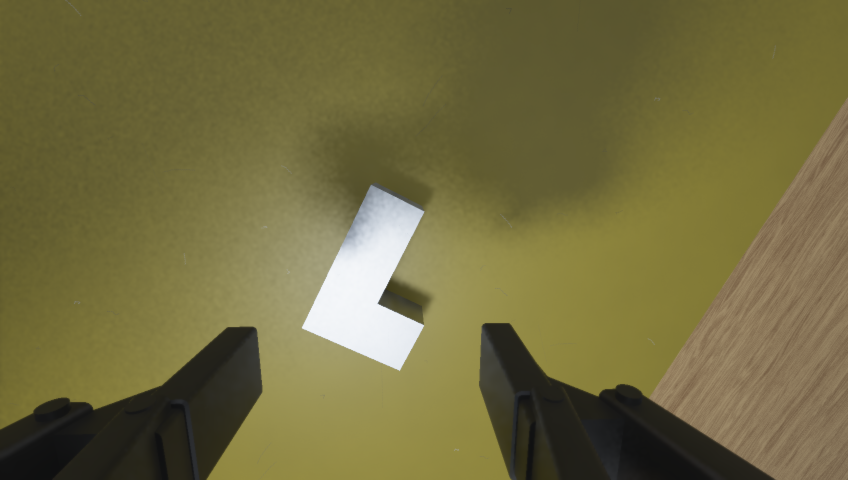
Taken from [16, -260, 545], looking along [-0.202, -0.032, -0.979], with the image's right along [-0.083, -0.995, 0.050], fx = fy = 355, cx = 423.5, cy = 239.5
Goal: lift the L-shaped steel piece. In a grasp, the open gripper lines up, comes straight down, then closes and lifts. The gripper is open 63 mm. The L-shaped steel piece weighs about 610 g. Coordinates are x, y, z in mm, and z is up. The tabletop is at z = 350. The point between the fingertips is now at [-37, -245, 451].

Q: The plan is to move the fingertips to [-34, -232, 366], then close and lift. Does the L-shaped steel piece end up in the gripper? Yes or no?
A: Yes

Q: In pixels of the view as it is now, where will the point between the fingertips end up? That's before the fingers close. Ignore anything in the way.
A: [362, 269]
